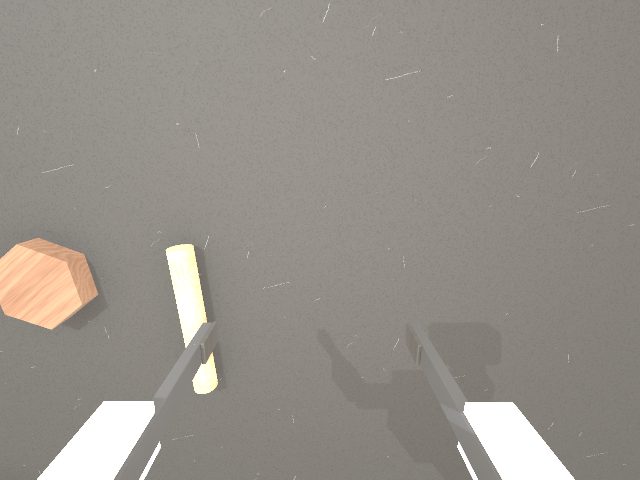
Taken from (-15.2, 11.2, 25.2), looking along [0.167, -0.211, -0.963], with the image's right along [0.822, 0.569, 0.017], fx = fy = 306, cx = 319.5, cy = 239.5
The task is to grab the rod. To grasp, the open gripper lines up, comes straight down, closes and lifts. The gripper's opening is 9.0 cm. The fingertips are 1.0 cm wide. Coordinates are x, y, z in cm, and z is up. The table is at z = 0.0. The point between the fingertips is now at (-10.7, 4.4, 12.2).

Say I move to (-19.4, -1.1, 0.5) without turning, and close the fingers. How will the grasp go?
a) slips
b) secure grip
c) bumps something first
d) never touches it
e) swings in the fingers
b

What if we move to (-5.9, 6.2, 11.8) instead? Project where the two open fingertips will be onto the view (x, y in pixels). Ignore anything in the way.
(322, 346) and (498, 347)

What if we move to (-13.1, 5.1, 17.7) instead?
(99, 376) and (411, 377)

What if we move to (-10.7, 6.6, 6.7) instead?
(261, 256) and (402, 258)

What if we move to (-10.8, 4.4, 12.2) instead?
(215, 329) and (403, 330)

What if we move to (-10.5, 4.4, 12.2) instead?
(222, 333) and (409, 334)

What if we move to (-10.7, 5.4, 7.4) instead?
(249, 275) and (393, 277)

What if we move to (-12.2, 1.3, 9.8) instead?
(180, 333) and (338, 334)

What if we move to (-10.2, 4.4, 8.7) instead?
(243, 301) and (394, 303)
